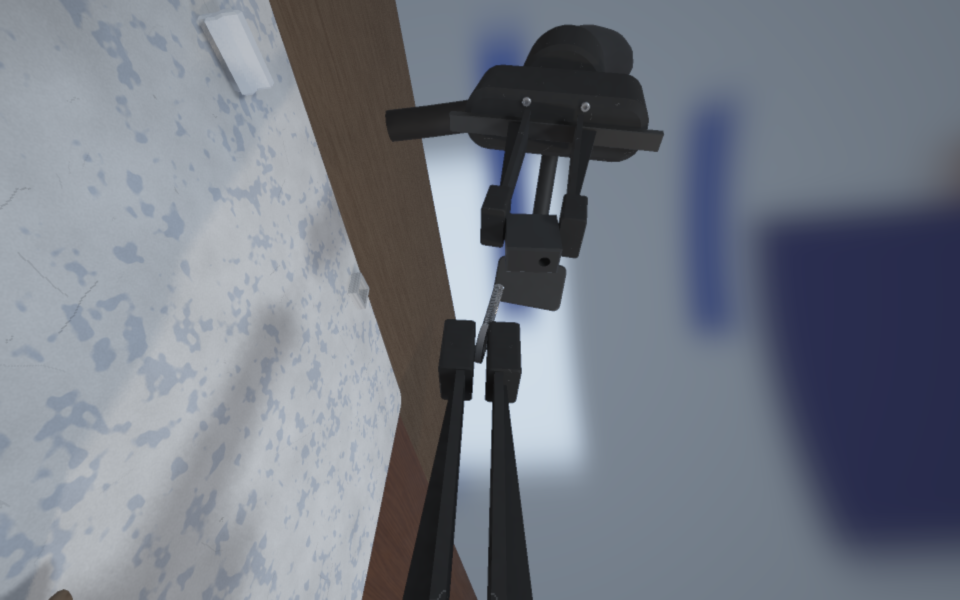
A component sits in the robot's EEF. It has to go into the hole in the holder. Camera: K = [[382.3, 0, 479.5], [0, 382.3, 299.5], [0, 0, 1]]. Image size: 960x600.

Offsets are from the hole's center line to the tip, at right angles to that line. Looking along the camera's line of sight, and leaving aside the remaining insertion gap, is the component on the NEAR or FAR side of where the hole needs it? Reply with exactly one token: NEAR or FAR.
FAR

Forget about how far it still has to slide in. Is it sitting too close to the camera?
No

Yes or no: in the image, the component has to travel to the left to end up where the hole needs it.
No

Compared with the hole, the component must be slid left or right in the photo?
Right

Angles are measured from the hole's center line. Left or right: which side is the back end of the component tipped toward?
Left

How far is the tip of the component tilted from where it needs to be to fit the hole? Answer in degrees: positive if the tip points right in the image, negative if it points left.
+11°
